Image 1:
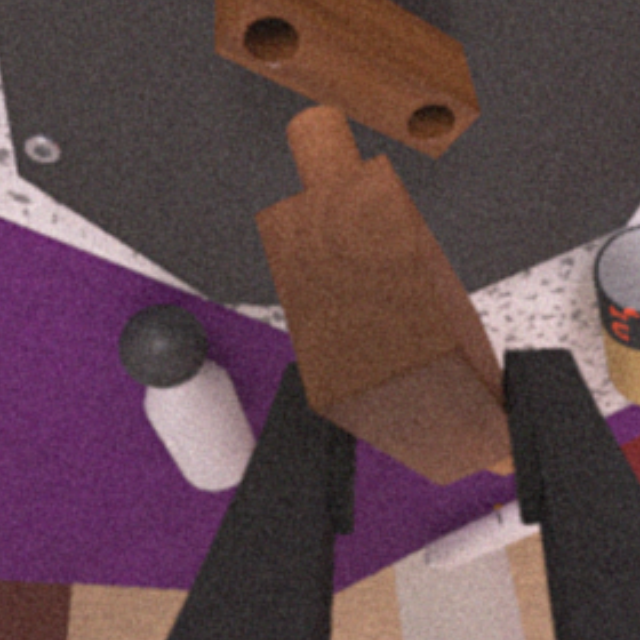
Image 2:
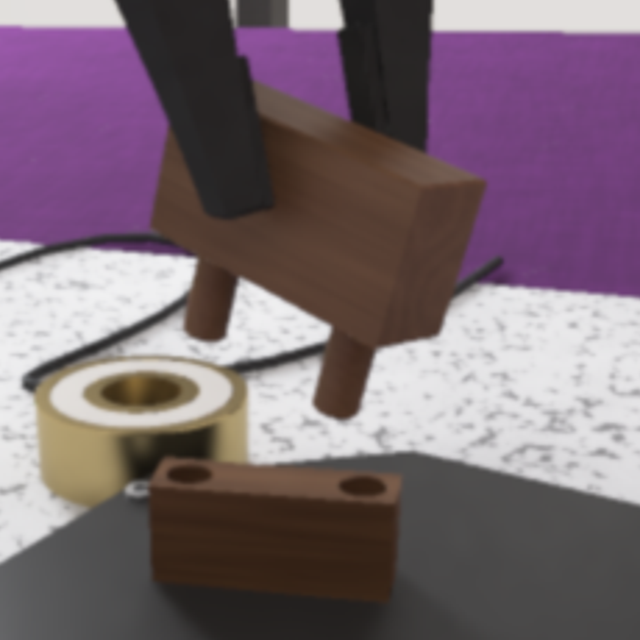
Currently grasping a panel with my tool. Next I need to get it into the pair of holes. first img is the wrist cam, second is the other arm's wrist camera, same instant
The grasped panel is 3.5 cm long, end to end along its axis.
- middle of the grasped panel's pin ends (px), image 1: (356,183)
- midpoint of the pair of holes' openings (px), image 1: (357,85)
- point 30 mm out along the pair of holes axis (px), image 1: (383,251)
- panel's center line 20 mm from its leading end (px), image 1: (404,315)
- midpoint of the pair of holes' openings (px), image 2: (275,479)
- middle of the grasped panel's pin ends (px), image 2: (266,372)
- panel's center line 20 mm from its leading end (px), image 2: (299,239)
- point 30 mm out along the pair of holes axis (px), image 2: (277,287)
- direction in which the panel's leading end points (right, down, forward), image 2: [-0.18, 0.81, 0.56]
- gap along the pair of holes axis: 17.9 mm
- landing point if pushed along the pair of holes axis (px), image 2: (265,484)
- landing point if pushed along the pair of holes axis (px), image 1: (343,90)
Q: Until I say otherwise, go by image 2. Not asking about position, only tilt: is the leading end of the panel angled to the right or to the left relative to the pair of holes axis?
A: left
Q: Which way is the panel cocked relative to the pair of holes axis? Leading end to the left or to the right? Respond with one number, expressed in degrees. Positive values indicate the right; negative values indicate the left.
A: -12.6
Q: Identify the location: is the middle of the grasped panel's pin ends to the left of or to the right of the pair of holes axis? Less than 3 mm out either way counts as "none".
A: none
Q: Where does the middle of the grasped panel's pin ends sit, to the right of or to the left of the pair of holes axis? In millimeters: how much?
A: 1.5 mm left
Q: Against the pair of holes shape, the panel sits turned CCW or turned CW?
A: CW
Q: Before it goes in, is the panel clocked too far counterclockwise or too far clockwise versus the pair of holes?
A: clockwise
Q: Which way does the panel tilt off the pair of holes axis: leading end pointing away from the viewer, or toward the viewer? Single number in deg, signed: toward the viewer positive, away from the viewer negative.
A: -1.7
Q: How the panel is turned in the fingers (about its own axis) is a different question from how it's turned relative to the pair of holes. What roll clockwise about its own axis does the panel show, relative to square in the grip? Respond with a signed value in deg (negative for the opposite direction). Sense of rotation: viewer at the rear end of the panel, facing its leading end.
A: -14.8
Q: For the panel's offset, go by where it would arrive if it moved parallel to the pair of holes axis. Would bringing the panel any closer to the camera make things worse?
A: Yes
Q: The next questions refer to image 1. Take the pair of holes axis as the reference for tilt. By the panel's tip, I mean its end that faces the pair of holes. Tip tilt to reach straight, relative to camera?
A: 8.0° away from the camera.
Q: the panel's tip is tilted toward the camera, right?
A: yes
